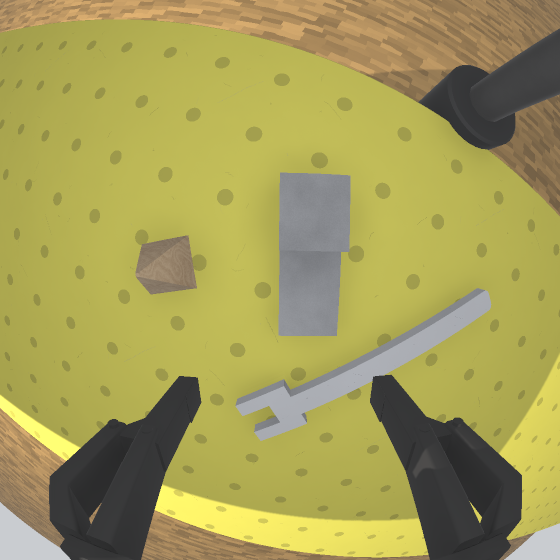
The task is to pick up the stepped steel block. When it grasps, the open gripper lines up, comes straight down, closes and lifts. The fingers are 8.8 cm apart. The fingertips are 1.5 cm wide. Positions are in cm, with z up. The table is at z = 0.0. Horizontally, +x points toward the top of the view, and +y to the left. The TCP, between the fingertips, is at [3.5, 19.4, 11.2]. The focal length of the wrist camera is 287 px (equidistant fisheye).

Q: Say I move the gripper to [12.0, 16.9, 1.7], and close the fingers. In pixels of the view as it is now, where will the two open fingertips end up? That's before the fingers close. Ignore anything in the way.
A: [260, 224] and [373, 225]

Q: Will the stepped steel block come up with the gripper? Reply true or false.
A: true

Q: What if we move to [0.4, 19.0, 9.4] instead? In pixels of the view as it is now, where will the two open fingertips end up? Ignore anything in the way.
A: [219, 417] and [363, 416]

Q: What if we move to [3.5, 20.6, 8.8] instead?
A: [191, 369] and [340, 370]

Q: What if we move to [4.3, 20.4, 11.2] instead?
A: [179, 375] and [354, 377]

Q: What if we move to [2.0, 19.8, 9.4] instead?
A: [204, 396] and [354, 396]

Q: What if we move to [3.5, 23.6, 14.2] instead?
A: [102, 410] and [291, 429]

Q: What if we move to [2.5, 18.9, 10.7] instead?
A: [212, 401] and [374, 399]

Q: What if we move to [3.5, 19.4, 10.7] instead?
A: [202, 385] and [368, 384]

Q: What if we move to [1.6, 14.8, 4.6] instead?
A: [288, 368] and [401, 362]
